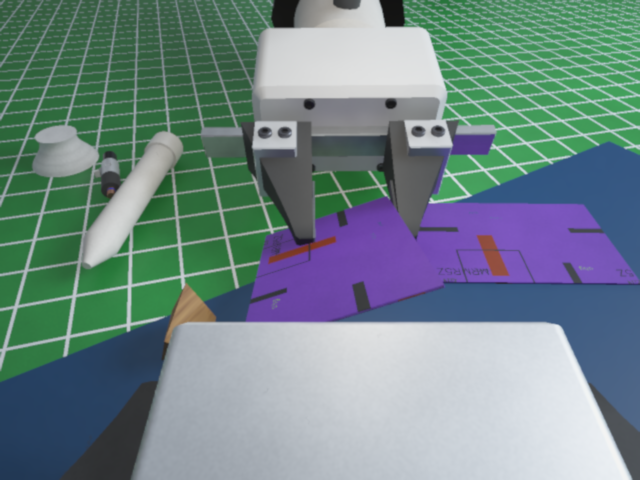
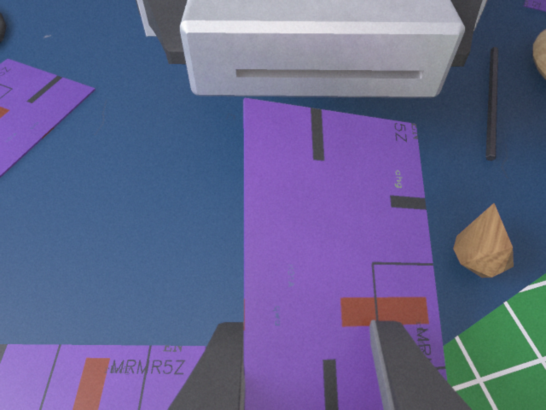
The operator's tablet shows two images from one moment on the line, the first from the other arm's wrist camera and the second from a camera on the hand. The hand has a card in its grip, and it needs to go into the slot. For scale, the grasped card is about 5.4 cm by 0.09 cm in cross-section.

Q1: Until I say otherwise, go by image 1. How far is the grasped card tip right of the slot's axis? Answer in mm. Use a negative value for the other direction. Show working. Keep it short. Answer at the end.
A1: Tip at [340, 318], slot at [348, 357]
Gap along the axis ≈ 13.4 mm
Pushed straight in, it lands at [342, 365]
Its miss has a component of 6.4 px left
Scale that way ≈ 4.4 px/mm
Offset = 6.4 / 4.4 = 1.5 mm
Answer: -1.5
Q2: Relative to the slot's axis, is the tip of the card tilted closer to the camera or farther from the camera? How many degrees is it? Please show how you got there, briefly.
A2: Tip at [340, 318]
50 mm back along its center line: [330, 247]
If it were straight, that would be at [335, 196]
The difference has a component of 42.5 px farther from the camera
At about 2.23 px/mm, that's 42.5 / 2.23 = 19.1 mm
Its tail end leans asin(19.1 / 50) = 22° that way, so its tip points closer to the camera
Answer: 22° closer
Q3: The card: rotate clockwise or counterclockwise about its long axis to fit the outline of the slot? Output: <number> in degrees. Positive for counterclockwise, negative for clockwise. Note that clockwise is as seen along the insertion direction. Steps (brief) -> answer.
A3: Across its tip, its midline runs from [245, 348] to [439, 288]
Matched to the slot, that would run from [238, 320] to [441, 316]
So it's rolled about 18° clockwise
Answer: 18
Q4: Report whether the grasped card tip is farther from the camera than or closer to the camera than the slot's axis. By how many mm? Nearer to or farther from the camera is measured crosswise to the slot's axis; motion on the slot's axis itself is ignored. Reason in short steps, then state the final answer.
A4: Image 1: tip at [340, 318], slot at [348, 357]
Image 2: tip at [335, 112], slot at [329, 73]
Let g be the gap along the axis, d the offset away from image 1's camera, and s the offset to the right in image 1
s ≈ -1.5 mm
In image 1 it looks 9.5 mm out along the axis: 0.84 g - 0.55 d = 9.5
In image 2 it looks 10.6 mm out along the axis: 0.57 g + 0.79 d - 0.23 s = 10.6
Solving: g = 13.5 mm, d = 3.3 mm
Answer: 3.3 mm farther
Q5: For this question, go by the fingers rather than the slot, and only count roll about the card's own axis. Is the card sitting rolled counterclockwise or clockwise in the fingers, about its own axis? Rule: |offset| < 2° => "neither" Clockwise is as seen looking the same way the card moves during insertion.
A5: clockwise
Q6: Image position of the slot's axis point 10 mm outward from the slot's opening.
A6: [346, 321]
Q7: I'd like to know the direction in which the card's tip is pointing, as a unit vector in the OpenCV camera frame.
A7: [0.03, 0.34, -0.94]
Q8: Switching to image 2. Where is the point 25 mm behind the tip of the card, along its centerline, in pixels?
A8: [341, 196]
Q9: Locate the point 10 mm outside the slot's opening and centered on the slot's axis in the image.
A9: [331, 94]
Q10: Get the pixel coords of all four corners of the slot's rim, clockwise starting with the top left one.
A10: [235, 69], [423, 70], [421, 78], [236, 77]
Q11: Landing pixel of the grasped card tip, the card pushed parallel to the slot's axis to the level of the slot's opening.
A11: [332, 83]
